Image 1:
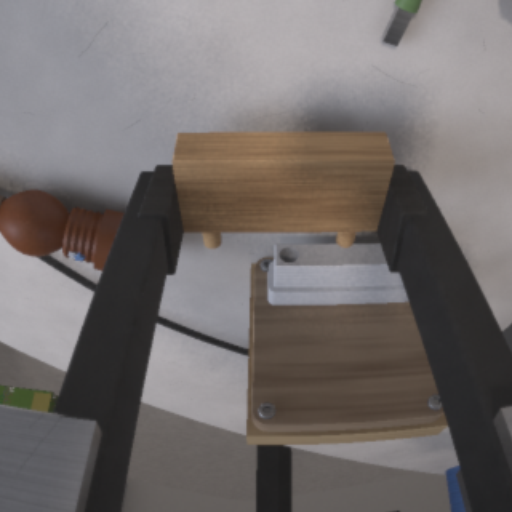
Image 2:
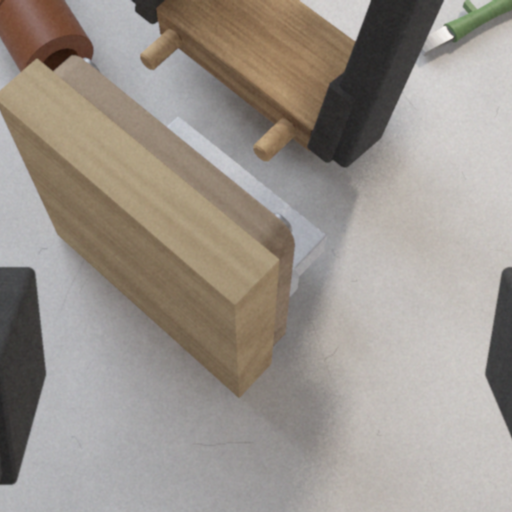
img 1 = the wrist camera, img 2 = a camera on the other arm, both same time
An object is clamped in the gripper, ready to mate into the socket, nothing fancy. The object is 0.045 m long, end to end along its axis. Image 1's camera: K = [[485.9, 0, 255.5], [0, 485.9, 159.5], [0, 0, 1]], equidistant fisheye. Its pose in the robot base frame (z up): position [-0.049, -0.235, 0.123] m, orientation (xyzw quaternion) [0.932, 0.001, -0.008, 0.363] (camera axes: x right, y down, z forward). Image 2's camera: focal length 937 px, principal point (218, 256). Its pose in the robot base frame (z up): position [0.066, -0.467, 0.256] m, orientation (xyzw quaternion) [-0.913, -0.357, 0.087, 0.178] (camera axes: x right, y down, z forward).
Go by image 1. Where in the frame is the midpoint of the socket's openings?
(351, 254)
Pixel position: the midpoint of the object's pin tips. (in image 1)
(279, 242)
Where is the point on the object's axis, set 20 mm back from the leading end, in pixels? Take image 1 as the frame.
(281, 204)
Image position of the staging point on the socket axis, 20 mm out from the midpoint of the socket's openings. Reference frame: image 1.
(360, 218)
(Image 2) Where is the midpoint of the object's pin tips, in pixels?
(201, 107)
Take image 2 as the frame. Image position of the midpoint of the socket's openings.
(250, 182)
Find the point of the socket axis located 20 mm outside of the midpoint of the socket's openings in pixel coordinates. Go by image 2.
(297, 136)
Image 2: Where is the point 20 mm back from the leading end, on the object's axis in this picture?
(247, 65)
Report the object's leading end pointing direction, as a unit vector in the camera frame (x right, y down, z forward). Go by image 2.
[-0.68, 0.68, -0.26]
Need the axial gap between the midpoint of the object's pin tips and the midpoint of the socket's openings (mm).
8.2
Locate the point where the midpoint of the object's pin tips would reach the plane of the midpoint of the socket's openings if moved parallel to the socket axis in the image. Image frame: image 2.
(182, 125)
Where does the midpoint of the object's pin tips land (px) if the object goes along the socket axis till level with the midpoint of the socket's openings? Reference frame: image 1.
(278, 256)
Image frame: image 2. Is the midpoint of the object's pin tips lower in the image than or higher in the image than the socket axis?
higher
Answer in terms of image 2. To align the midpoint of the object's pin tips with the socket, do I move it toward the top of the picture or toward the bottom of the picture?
down
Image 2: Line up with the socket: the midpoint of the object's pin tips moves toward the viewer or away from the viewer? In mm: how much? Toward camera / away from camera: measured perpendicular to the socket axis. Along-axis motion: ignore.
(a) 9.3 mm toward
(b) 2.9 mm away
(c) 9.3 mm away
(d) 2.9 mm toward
a
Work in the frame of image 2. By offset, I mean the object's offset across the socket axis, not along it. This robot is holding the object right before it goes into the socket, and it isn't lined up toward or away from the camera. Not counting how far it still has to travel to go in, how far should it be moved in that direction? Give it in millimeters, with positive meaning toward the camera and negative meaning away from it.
+9.3 mm
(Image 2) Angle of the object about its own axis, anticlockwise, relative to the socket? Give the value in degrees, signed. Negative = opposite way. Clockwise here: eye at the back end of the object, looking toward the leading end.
0.9
